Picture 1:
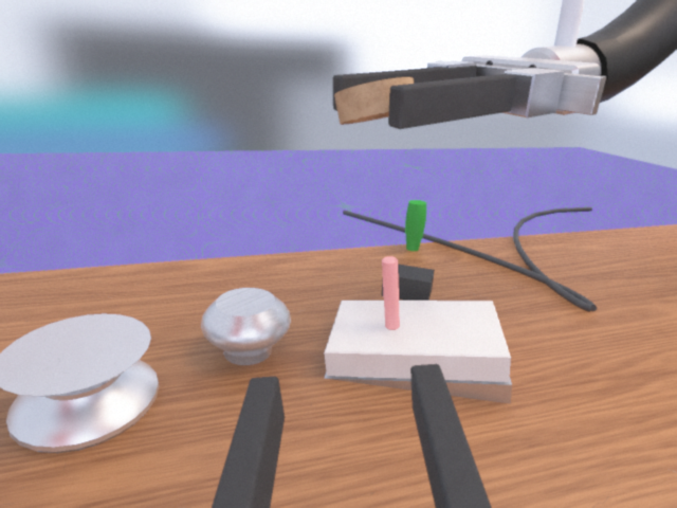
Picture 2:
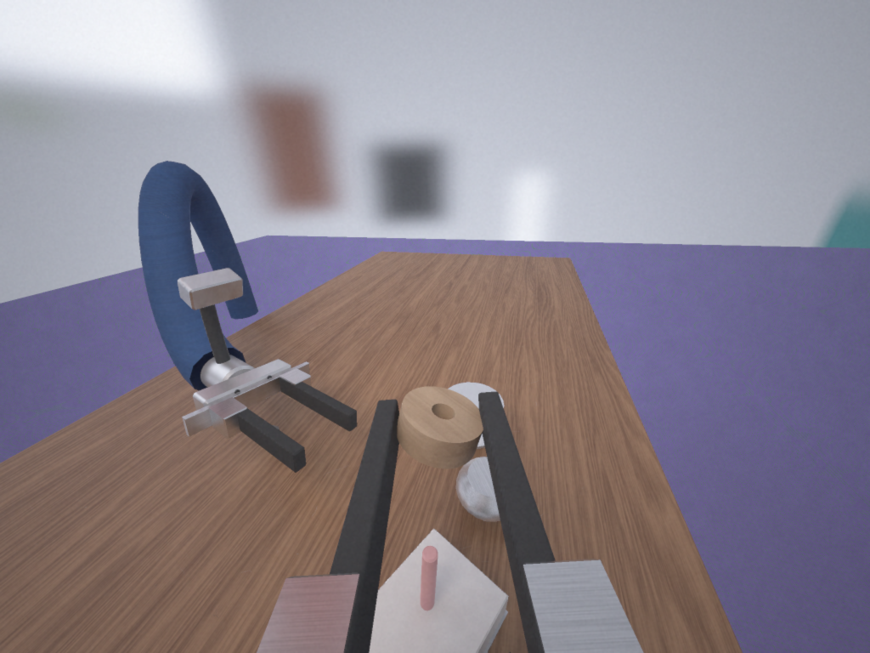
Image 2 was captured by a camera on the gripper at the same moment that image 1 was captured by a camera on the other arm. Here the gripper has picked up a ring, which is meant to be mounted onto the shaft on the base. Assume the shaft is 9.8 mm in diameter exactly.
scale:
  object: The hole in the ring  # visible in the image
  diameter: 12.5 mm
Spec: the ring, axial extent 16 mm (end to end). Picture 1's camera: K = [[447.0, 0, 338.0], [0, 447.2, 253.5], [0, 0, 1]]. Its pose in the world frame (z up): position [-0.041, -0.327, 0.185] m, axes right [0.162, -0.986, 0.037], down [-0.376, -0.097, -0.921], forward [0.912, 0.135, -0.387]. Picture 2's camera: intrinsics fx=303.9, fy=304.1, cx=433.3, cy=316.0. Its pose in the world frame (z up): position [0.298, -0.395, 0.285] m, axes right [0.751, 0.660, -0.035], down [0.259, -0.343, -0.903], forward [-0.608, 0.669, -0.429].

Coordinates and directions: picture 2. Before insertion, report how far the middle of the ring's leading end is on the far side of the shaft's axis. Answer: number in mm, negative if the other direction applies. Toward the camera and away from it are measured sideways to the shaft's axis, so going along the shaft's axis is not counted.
3.9
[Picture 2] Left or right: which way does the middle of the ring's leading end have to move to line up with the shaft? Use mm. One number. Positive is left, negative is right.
-0.5
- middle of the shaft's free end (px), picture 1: (389, 258)
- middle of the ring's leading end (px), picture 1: (378, 117)
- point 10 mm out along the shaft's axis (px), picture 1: (388, 244)
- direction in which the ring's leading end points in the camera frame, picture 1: [0.18, 0.96, 0.21]
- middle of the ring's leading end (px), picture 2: (436, 435)
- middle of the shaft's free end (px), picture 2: (430, 552)
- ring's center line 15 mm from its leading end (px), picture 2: (443, 412)
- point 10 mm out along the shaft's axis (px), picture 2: (430, 541)
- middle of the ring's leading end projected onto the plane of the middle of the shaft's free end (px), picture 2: (429, 546)
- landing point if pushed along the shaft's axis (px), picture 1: (384, 260)
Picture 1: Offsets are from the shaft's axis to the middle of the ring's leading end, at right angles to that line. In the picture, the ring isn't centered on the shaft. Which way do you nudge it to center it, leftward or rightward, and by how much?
Rightward, 2.9 mm
